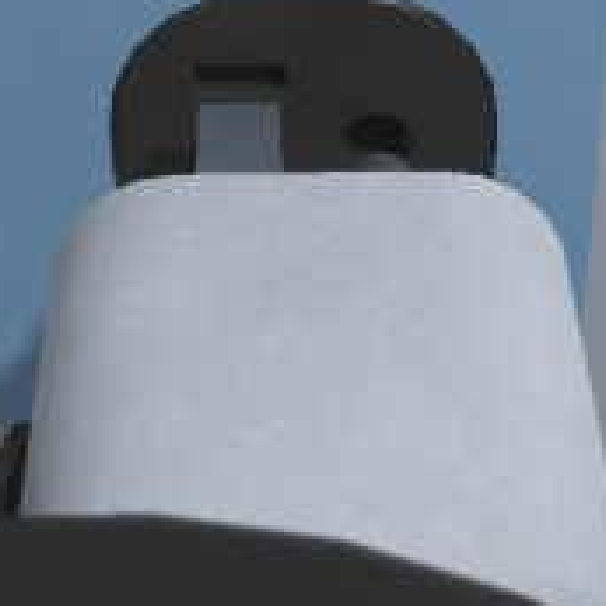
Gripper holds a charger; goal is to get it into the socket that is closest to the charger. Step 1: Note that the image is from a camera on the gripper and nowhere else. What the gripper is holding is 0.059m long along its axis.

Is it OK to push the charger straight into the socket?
Yes. It's lined up and straight, so push it straight in.
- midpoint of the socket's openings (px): (304, 146)
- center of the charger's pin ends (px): (305, 174)
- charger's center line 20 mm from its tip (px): (311, 330)
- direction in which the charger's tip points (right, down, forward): [-0.07, -0.57, 0.82]
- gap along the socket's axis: 4 mm
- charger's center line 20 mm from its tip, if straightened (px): (309, 330)
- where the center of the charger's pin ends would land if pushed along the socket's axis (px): (305, 145)
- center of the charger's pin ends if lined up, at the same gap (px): (305, 175)
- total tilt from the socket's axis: 0 deg
